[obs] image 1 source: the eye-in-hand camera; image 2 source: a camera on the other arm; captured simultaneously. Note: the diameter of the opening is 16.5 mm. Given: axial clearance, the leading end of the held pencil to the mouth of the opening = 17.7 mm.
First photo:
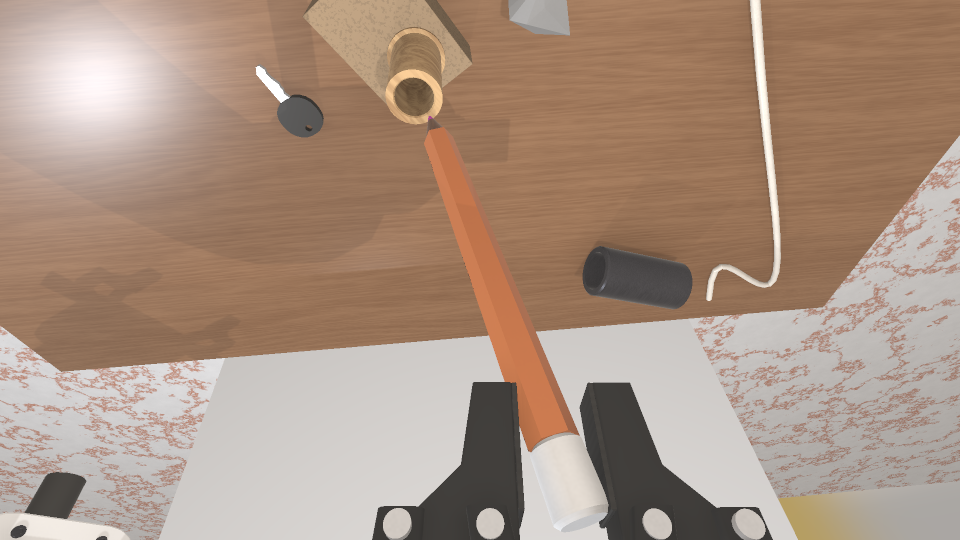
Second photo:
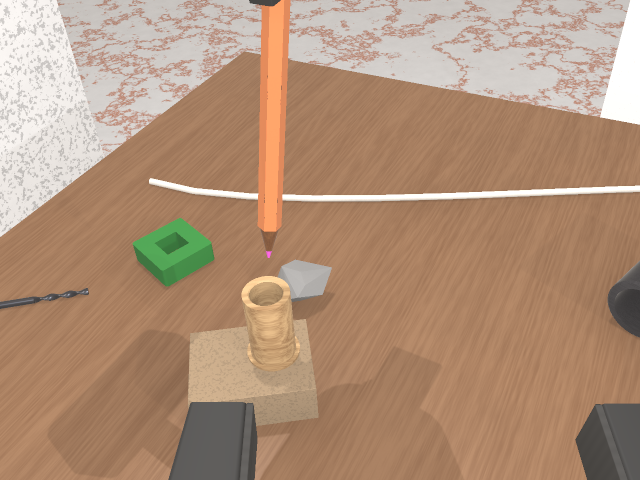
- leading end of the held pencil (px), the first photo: (429,117)
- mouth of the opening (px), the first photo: (414,98)
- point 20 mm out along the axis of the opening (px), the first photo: (413,121)
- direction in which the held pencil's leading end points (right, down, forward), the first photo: [-0.26, -0.71, 0.65]
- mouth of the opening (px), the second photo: (265,292)
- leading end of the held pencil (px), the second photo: (268,257)
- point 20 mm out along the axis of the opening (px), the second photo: (261,262)
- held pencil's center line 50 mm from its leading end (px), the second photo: (271,160)
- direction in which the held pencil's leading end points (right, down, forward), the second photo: [-0.07, 0.85, 0.52]
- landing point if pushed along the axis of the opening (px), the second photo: (272,284)
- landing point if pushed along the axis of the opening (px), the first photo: (429,96)
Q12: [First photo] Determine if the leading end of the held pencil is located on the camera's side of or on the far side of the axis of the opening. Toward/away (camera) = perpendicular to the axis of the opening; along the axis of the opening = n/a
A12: camera's side
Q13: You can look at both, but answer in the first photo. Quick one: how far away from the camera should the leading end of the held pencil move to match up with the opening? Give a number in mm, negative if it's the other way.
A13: 1.2
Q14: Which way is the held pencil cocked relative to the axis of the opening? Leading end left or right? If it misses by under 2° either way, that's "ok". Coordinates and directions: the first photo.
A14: left
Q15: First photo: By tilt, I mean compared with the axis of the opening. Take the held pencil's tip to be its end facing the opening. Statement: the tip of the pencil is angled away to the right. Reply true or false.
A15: false
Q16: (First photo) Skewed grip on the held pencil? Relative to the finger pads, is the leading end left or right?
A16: left
